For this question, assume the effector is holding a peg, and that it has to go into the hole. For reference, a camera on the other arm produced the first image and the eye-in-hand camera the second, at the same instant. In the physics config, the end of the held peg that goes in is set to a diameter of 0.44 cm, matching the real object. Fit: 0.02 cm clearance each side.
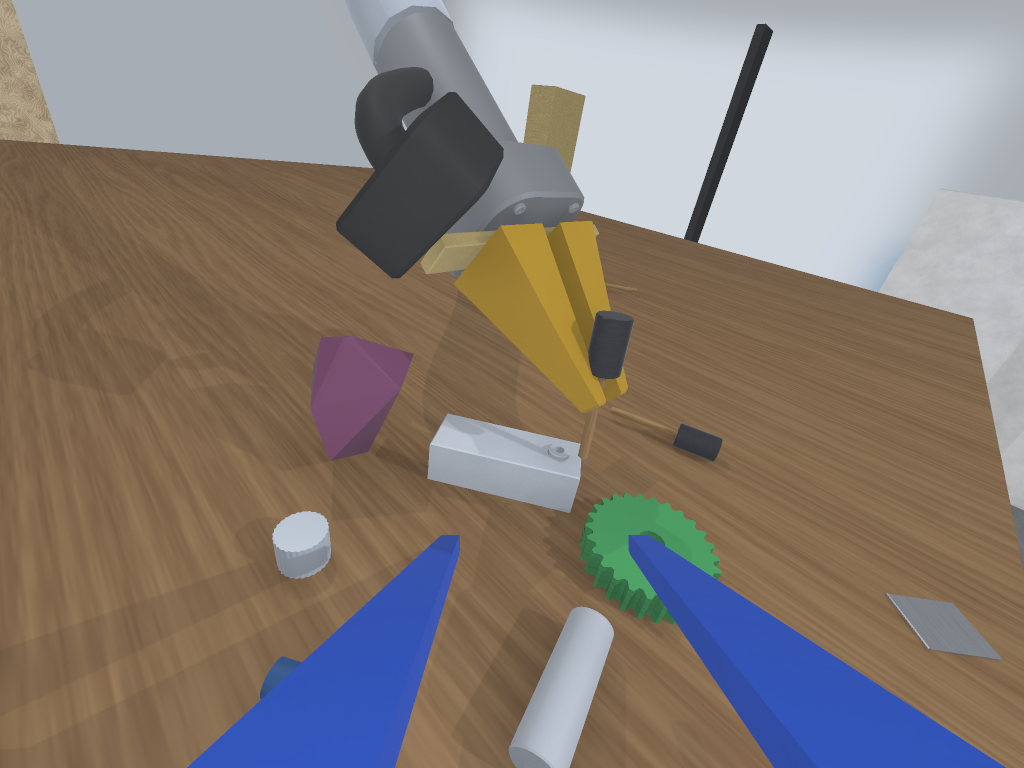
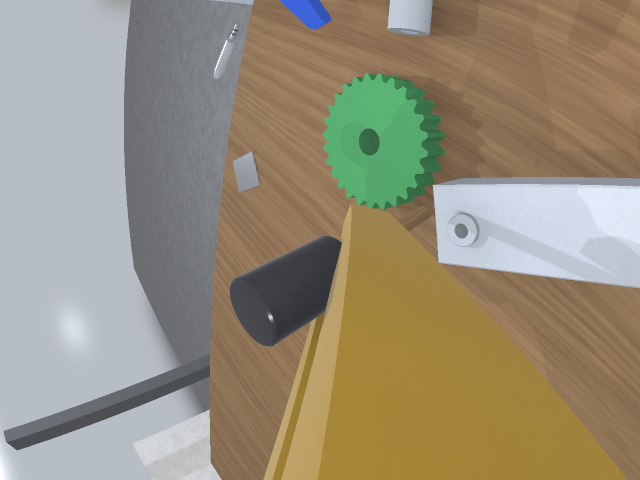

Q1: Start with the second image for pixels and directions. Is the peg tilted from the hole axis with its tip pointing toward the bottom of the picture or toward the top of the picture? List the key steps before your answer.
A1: Tip at (425, 212)
50 mm back along its center line: (308, 281)
If it were straight, that would be at (297, 256)
The difference has a component of 26.7 px toward the bottom of the picture
At about 4.63 px/mm, that's 26.7 / 4.63 = 5.8 mm
Its rear end leans asin(5.8 / 50) = 7° that way, so its tip points toward the top of the picture
So: up
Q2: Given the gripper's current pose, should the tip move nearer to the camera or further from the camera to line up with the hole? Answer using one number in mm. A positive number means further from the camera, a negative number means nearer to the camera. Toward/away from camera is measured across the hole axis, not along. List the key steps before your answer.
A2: The second image: tip at (425, 212), hole at (461, 231)
The first image: tip at (582, 456), hole at (559, 449)
Let g be the gap along the axis, d the offset away from the second image's camera, and s the offset downward in the second image
s ≈ -9.5 mm
In the second image it looks 7.7 mm out along the axis: 0.51 g + 0.86 d + 0.07 s = 7.7
In the first image it looks 0.0 mm out along the axis: 0.8 g + 0.26 d + 0.54 s = 0.0
Solving: g = 4.0 mm, d = 7.3 mm
So: -7.3
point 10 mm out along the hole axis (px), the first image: (564, 432)
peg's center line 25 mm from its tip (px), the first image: (594, 407)
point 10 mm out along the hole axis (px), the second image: (445, 238)
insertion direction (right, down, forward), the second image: [0.75, -0.24, 0.62]
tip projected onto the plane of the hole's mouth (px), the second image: (431, 210)
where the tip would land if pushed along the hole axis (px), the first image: (580, 462)
